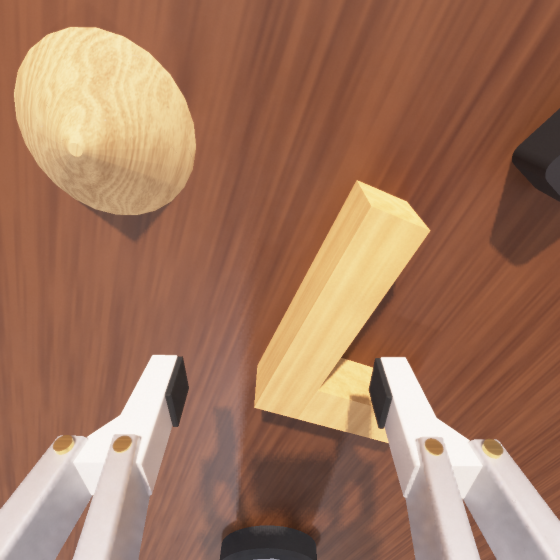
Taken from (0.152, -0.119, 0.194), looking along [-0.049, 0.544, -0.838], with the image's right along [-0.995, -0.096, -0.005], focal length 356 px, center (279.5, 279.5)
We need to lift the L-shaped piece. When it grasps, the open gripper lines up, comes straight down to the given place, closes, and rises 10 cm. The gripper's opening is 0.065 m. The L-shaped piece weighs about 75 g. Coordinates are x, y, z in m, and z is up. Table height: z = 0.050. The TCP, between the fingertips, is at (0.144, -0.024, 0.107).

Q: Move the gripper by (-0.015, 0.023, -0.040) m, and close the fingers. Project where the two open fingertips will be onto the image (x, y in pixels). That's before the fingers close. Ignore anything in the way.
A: (238, 343) and (373, 344)

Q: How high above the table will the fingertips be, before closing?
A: 0.017 m

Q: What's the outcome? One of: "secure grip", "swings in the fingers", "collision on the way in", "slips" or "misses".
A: secure grip
